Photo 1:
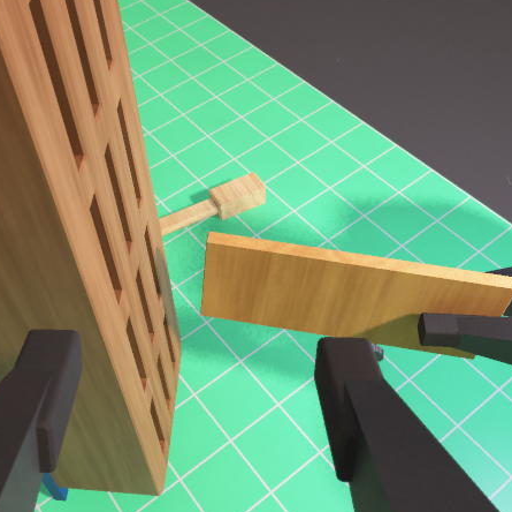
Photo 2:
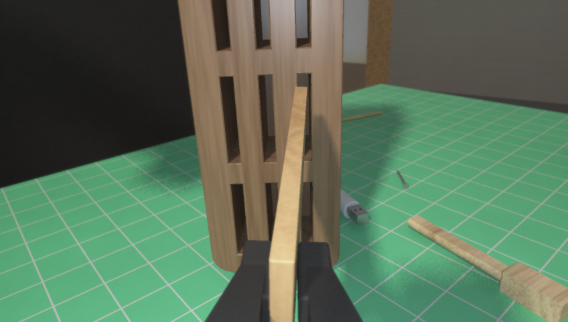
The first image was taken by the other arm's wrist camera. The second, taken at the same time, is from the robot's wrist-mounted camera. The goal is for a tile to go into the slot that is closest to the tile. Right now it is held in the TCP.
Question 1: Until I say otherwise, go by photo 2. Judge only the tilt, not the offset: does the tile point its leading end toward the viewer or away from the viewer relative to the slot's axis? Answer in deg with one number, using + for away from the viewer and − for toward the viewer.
-6
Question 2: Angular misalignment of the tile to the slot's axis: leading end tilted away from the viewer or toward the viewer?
Toward
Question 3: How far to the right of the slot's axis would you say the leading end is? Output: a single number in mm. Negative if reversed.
-2.6
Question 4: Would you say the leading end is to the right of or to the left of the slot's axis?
Left
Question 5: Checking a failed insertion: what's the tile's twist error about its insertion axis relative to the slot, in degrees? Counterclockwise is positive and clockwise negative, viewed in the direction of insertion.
-3°
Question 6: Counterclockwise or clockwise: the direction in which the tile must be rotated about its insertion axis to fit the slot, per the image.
counterclockwise
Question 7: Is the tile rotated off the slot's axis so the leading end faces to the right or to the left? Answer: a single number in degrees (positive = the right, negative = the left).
4
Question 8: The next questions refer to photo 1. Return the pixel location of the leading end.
(204, 275)
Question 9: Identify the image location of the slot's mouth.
(154, 266)
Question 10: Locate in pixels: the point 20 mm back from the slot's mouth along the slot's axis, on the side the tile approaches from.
(216, 268)
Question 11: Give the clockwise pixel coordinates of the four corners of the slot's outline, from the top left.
(147, 221), (162, 292), (160, 306), (144, 235)
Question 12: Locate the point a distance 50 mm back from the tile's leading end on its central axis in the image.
(365, 300)
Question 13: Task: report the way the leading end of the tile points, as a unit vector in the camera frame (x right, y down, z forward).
[-0.99, -0.14, 0.09]
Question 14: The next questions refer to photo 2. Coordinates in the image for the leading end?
(299, 133)
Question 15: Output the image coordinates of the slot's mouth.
(305, 119)
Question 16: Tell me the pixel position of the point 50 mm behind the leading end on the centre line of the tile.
(292, 212)
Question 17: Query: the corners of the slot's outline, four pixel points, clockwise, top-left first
(297, 74), (311, 73), (312, 161), (299, 161)
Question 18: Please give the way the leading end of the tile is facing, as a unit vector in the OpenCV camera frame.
[0.08, -0.49, 0.87]
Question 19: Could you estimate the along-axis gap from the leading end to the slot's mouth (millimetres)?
16.2 mm
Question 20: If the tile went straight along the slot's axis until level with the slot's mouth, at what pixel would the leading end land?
(299, 120)
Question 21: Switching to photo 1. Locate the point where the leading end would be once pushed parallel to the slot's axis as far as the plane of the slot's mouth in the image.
(153, 273)
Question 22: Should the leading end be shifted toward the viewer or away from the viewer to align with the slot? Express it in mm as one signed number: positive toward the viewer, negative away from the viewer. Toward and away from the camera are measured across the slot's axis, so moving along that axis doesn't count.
-1.3
